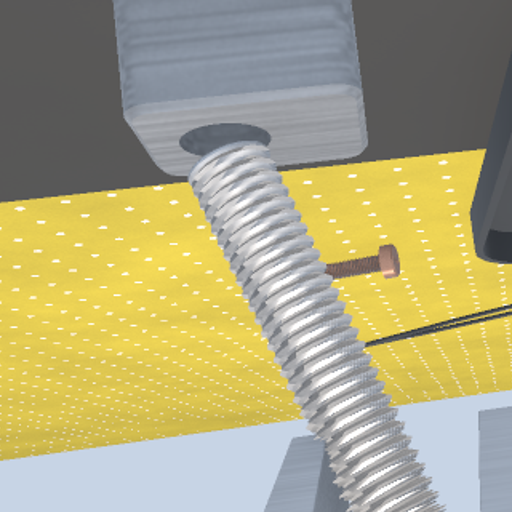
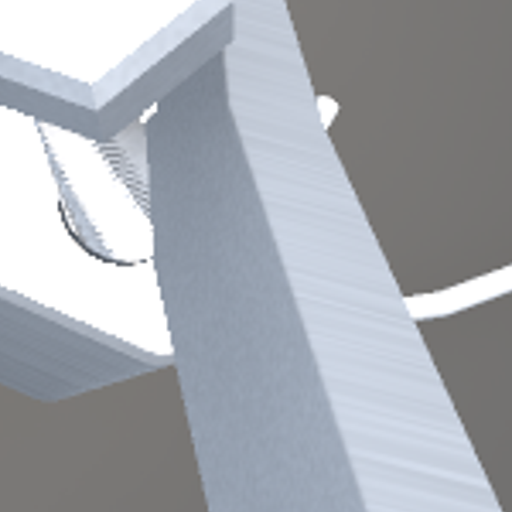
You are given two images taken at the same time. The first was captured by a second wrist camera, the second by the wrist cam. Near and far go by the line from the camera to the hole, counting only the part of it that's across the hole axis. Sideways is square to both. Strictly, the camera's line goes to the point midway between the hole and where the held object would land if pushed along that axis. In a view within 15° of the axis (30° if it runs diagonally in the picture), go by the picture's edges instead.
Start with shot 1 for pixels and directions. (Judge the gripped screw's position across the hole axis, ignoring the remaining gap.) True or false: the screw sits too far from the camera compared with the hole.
False
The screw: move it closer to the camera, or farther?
Farther
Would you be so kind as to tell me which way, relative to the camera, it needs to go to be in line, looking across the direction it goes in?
Away from the camera
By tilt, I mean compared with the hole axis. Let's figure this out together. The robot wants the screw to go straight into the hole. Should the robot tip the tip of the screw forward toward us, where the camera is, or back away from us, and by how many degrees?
Forward toward us, 5.7 degrees.
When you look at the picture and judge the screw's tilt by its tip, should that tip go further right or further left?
The tip should go further right.
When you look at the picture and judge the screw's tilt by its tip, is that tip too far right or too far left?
The tip is too far left.
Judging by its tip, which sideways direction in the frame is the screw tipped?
Left
